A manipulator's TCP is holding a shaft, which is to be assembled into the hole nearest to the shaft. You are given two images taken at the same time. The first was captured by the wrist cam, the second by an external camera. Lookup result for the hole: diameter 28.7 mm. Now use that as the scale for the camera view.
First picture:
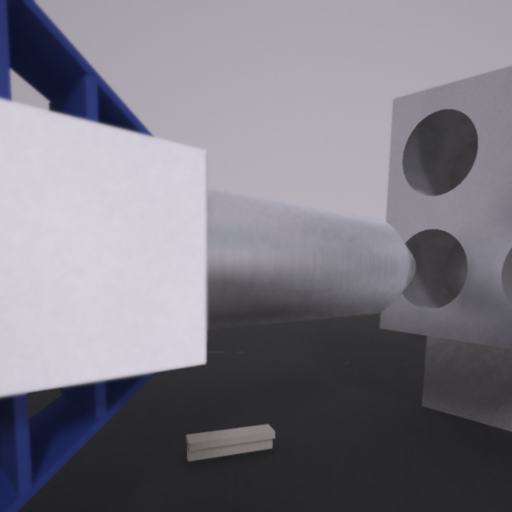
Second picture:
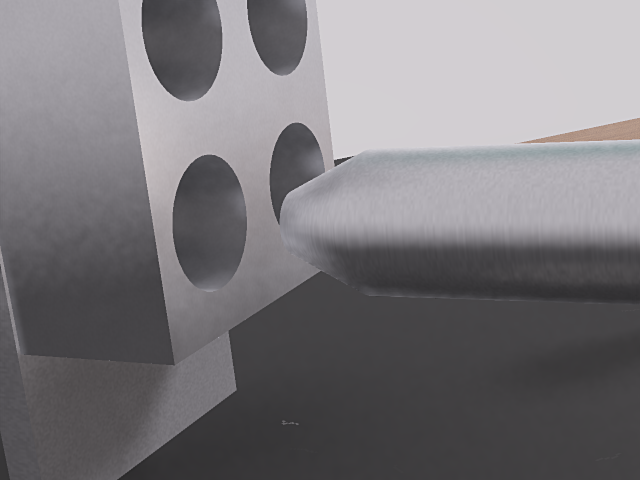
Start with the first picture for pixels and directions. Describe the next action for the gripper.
It's lined up and straight, so push it straight in.
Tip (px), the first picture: [398, 268]
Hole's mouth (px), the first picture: [429, 269]
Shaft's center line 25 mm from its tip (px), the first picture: [349, 266]
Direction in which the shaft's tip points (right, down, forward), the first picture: [0.69, -0.07, 0.72]
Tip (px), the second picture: [295, 222]
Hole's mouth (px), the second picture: [211, 223]
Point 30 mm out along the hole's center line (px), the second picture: [340, 222]
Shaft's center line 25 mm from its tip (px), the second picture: [410, 222]
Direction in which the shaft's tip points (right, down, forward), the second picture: [-0.89, -0.01, 0.46]
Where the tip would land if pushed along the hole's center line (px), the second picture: [211, 222]
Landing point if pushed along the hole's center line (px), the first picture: [429, 269]
